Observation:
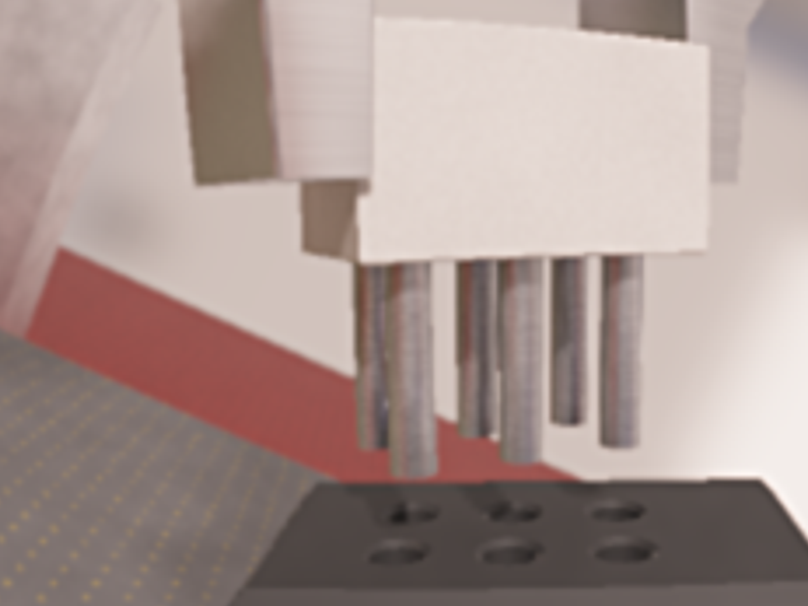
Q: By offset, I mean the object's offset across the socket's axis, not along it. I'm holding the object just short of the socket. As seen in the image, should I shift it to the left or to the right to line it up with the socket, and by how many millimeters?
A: To the right, 1.2 mm
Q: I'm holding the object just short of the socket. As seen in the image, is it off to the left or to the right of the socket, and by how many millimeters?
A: To the left, 1.2 mm
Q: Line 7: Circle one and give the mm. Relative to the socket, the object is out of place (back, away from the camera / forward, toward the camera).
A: Back, away from the camera, 2.5 mm
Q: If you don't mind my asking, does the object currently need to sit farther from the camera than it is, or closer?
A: closer
